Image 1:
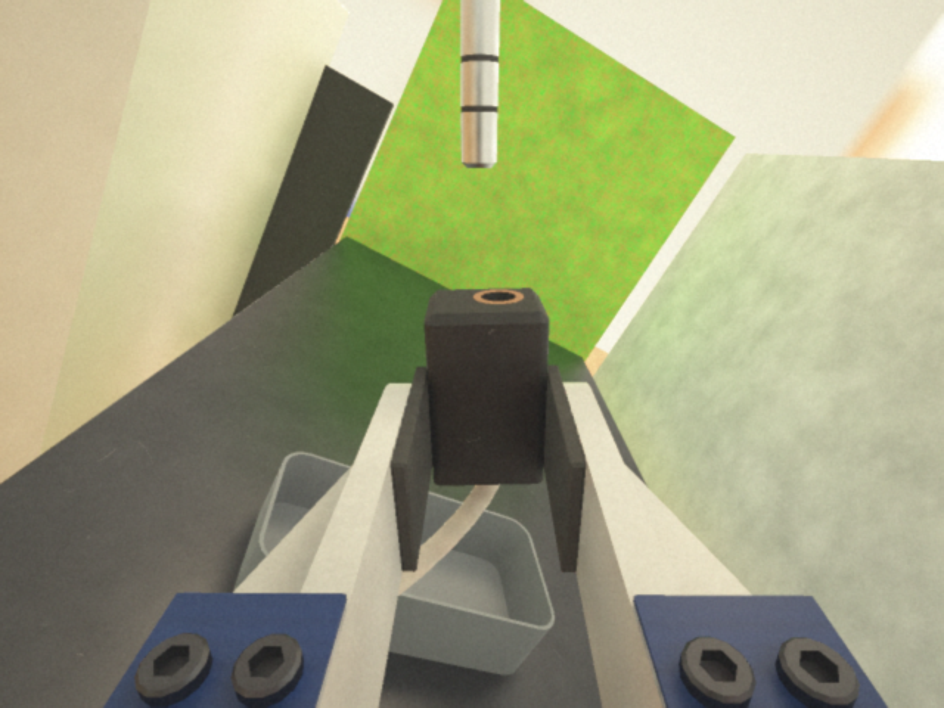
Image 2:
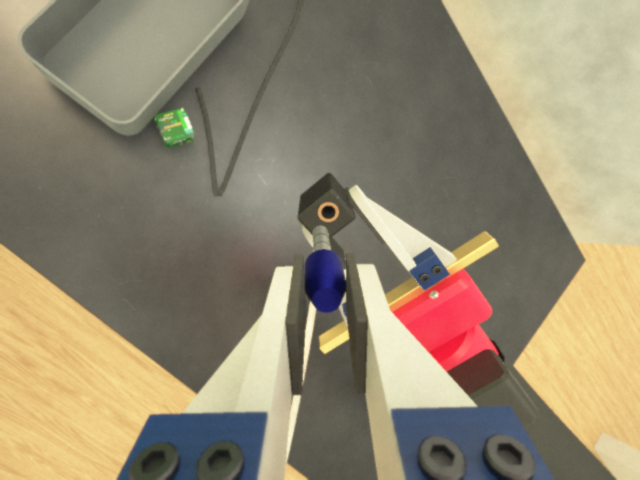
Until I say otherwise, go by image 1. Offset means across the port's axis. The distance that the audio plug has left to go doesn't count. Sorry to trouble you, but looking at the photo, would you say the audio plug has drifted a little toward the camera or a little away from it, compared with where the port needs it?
away

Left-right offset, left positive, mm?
3 mm

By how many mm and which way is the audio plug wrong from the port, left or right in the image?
3 mm left
